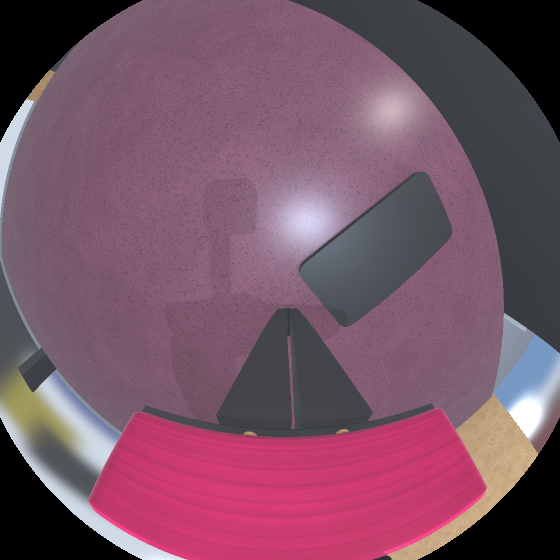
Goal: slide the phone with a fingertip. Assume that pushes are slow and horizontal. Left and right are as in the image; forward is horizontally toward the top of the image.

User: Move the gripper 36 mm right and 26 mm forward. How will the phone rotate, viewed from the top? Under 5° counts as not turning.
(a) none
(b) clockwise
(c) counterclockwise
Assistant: a
